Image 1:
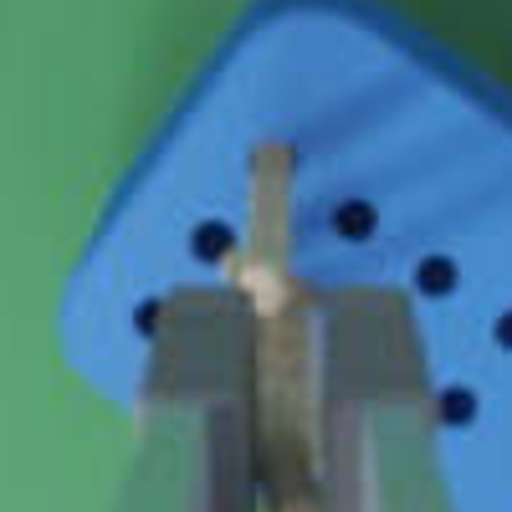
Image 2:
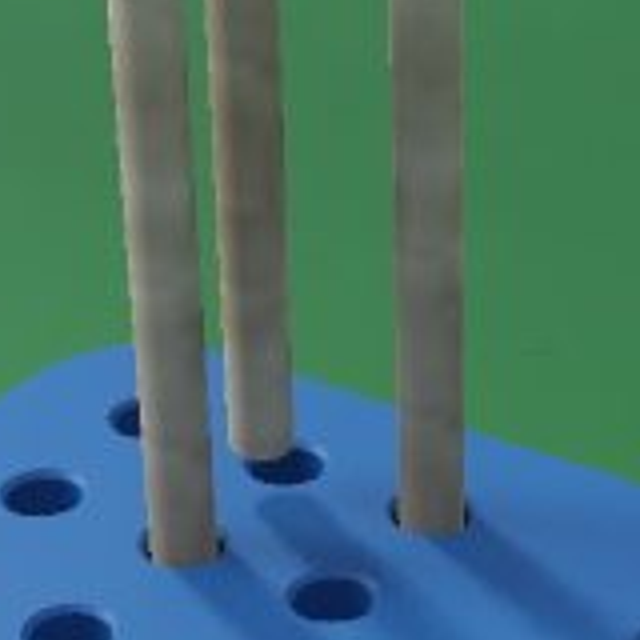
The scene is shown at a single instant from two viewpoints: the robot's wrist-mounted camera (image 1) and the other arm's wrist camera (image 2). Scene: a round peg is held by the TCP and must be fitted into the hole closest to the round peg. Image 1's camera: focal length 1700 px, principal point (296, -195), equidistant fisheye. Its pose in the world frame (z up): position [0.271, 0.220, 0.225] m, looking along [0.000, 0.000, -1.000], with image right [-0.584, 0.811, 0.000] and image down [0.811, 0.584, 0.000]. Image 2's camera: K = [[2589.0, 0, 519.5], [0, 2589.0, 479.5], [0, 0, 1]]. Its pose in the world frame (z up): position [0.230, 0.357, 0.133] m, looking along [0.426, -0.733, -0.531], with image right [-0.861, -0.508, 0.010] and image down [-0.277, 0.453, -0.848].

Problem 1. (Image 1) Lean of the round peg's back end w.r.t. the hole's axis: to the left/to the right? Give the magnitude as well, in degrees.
5° right
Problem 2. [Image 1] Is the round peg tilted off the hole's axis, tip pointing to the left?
Yes
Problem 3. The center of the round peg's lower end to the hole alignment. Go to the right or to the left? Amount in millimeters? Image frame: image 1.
3.3 mm left
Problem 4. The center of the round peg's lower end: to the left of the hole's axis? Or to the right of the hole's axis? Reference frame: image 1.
Right
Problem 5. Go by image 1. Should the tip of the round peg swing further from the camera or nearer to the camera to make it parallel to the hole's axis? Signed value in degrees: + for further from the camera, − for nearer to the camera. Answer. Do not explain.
-1
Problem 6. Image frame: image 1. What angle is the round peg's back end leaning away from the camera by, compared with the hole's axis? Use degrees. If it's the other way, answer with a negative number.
-1
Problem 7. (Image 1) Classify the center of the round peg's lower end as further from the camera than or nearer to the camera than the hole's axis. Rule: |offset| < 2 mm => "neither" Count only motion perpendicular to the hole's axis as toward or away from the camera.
neither
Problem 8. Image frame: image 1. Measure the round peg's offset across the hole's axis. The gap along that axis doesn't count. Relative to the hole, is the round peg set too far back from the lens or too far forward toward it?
Too far back from the lens, 1.0 mm.
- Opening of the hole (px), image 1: (213, 242)
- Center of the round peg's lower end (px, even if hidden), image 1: (241, 262)
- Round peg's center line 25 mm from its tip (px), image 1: (255, 331)
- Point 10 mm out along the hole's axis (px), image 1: (209, 266)
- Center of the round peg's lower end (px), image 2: (262, 448)
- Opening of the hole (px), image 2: (286, 461)
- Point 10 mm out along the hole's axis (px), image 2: (280, 326)
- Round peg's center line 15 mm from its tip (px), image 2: (253, 246)
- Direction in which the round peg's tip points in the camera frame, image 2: [-0.02, 0.80, 0.60]
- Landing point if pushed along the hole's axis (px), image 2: (264, 487)
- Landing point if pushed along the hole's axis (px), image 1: (242, 255)
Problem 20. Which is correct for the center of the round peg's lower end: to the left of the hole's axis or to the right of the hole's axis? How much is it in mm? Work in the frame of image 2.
1.5 mm left
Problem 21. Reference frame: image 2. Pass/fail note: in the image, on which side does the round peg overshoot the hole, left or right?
Left
